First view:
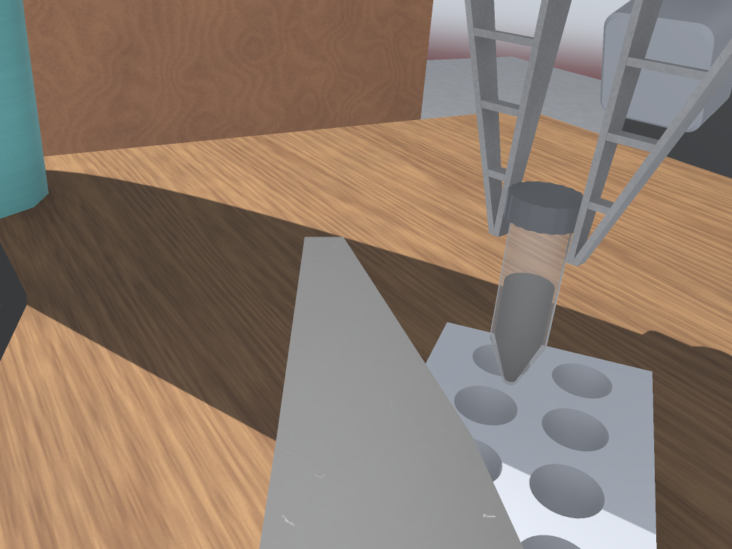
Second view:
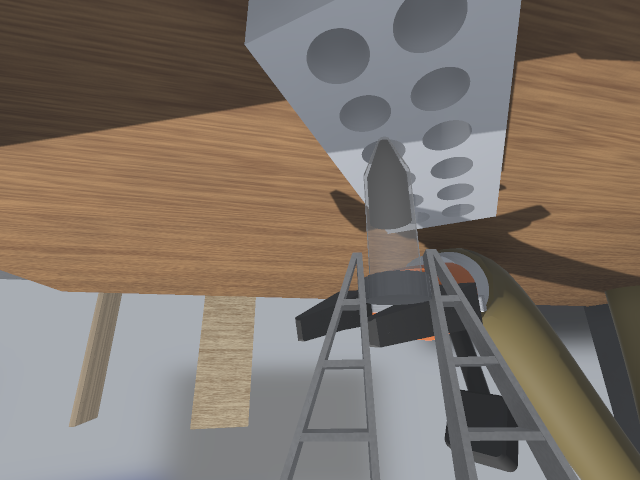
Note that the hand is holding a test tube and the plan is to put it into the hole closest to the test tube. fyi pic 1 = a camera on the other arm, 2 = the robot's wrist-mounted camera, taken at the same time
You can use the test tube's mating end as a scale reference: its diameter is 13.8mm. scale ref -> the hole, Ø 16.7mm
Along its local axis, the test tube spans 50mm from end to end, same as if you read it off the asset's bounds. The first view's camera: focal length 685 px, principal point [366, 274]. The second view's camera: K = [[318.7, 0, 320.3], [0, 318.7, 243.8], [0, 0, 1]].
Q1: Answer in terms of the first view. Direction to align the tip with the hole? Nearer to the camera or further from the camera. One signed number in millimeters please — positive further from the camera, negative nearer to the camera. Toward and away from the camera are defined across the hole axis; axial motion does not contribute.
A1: 2.1
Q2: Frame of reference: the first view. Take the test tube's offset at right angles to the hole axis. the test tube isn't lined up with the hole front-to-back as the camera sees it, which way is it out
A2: forward, toward the camera
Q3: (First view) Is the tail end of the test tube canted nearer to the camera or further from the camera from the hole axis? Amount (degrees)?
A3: 0.0 degrees
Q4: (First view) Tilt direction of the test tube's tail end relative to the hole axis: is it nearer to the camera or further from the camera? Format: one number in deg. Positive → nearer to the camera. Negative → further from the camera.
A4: 0.0
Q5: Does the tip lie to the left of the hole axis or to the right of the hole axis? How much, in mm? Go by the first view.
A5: 4.8 mm right
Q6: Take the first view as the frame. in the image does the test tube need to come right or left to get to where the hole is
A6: left
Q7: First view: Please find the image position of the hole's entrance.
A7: [485, 404]
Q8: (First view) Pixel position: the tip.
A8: [509, 381]
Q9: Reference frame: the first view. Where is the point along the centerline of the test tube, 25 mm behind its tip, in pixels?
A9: [527, 294]
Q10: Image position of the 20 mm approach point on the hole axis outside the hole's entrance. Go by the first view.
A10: [497, 340]
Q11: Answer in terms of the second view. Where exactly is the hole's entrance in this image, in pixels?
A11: [365, 114]
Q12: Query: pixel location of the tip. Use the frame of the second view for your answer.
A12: [383, 140]
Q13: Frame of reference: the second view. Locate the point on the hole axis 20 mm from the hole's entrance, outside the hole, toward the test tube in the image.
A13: [368, 167]
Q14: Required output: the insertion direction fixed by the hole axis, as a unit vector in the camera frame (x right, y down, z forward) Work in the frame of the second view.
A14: [-0.01, -0.94, 0.33]
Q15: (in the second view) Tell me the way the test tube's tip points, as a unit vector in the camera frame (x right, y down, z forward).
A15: [-0.01, -0.94, 0.33]
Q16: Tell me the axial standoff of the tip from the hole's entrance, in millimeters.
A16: 10.3
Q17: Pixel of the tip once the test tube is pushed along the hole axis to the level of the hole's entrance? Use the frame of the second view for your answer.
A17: [381, 113]
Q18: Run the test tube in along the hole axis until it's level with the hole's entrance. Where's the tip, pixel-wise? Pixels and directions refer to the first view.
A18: [503, 413]
